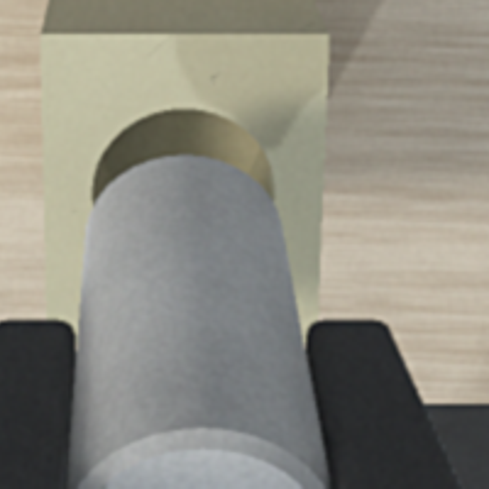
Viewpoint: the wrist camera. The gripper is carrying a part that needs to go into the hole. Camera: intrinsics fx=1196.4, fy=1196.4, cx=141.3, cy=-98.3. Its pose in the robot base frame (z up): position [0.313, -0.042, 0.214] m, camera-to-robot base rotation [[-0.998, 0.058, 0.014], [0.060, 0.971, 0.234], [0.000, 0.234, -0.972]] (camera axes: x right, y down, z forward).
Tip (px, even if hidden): (183, 236)
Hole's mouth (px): (183, 193)
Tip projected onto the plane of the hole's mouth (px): (180, 182)
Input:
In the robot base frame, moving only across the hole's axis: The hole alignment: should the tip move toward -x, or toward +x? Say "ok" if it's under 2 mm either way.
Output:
ok
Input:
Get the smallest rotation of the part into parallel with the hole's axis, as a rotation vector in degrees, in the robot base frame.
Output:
[6, 0, 0]
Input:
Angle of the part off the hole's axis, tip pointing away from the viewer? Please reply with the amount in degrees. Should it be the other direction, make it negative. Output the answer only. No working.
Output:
-6
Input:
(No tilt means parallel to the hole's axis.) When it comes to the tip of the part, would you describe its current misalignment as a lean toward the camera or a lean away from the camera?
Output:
Toward
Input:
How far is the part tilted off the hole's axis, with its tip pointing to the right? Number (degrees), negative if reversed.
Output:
0
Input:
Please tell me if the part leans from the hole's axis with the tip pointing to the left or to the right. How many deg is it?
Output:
0°
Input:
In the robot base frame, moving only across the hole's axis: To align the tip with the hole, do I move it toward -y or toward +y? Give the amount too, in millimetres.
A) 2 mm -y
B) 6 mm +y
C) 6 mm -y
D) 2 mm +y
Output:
D
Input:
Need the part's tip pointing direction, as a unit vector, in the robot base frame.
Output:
[-0.01, -0.10, -0.99]
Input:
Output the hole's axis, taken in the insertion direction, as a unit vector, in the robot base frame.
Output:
[0.00, 0.00, -1.00]
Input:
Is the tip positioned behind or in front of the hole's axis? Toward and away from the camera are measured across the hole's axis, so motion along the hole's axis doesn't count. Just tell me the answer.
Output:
In front
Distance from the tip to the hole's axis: 2 mm
